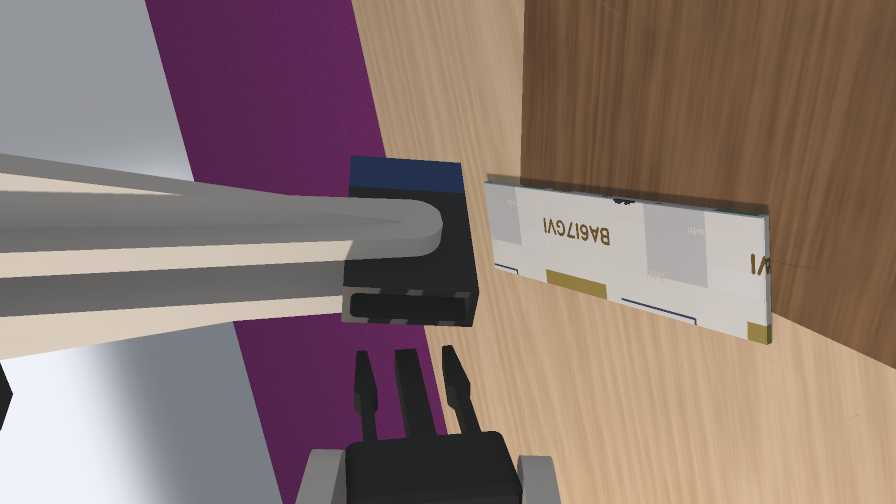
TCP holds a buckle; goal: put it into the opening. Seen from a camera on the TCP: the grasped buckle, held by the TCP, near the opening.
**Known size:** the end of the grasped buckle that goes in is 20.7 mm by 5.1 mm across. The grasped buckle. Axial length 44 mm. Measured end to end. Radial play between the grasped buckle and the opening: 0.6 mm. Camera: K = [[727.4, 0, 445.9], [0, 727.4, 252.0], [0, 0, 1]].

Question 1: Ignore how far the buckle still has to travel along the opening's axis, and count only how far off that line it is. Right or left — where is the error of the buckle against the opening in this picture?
Left
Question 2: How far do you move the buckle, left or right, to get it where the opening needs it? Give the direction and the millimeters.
1.2 mm right
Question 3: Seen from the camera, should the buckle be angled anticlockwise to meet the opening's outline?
No
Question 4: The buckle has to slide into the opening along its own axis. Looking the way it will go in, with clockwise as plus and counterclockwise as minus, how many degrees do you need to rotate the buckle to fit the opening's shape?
+4°
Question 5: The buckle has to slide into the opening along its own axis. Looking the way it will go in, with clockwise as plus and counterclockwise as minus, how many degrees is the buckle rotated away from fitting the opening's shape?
-4°
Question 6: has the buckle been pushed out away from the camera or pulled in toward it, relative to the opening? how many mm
pushed out away from the camera, 12.6 mm
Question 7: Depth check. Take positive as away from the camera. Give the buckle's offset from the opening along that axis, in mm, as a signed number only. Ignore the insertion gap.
+12.6
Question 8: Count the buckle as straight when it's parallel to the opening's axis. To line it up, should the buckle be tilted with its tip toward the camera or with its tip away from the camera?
Tilt it 19° with its tip toward the camera.
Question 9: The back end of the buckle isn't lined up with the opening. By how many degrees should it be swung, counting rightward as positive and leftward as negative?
-5°
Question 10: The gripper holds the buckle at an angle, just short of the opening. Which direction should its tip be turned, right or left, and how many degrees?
Right, 5 degrees
